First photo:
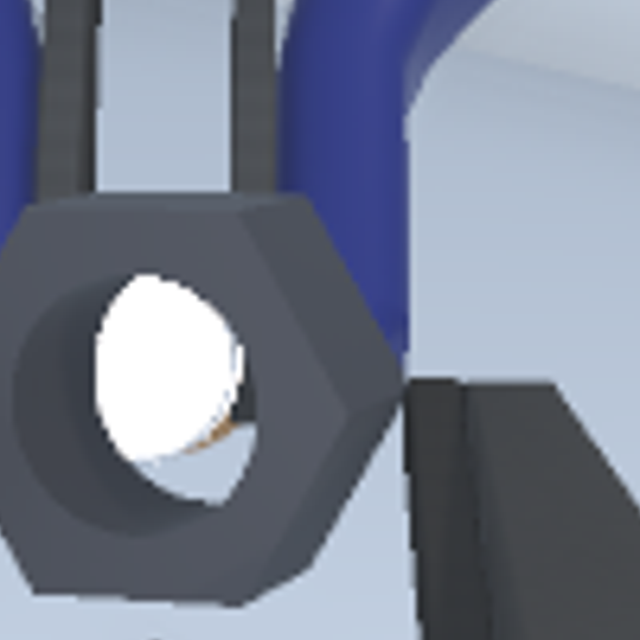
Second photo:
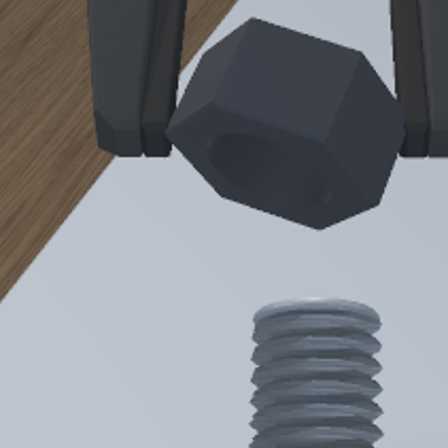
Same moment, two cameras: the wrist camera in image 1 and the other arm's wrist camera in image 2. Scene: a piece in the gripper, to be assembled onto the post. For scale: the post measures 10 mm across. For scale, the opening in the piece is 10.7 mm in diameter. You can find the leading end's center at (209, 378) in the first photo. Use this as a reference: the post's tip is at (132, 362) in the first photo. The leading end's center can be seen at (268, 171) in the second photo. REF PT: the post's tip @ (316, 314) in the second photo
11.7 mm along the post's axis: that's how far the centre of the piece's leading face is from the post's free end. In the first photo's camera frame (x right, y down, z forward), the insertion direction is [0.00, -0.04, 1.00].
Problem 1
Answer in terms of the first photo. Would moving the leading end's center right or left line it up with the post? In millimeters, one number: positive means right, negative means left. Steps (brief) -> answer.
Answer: Leading end at (209, 378), post at (132, 362)
Gap along the axis ≈ 11.7 mm
Pushed straight on, it lands at (215, 370)
Its miss has a component of 82.2 px right
Scale that way ≈ 21.44 px/mm
Offset = 82.2 / 21.44 = 3.8 mm
Answer: -3.8

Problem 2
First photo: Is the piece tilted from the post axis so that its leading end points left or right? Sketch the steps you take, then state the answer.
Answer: Leading end at (209, 378)
10 mm back along its center line: (118, 411)
If it were straight, that would be at (203, 387)
The difference has a component of 86.3 px left
At about 25.06 px/mm, that's 86.3 / 25.06 = 3.4 mm
Its back end leans asin(3.4 / 10) = 20° that way, so its leading end points right
Answer: Right

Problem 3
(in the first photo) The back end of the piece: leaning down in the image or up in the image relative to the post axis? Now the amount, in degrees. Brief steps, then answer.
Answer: Leading end at (209, 378)
10 mm back along its center line: (118, 411)
If it were straight, that would be at (203, 387)
The difference has a component of 25.3 px down in the image
At about 25.04 px/mm, that's 25.3 / 25.04 = 1.0 mm
Its back end leans asin(1.0 / 10) = 6° that way, so its leading end points up in the image
Answer: Down, 6 degrees

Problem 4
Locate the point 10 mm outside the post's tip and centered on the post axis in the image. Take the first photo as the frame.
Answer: (122, 368)

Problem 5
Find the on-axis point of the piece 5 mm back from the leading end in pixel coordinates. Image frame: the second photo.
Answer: (290, 120)

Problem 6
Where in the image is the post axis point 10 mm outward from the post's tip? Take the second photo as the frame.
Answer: (316, 190)

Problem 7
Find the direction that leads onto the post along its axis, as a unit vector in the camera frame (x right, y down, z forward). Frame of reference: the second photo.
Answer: [0.00, 0.88, -0.47]

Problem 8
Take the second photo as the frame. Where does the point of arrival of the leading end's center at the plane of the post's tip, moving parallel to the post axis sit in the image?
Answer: (266, 316)

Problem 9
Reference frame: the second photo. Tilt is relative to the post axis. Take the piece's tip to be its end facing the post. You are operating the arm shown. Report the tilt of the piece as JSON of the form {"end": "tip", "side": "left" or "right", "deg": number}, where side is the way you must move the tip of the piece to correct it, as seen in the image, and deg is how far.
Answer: {"end": "tip", "side": "right", "deg": 20}
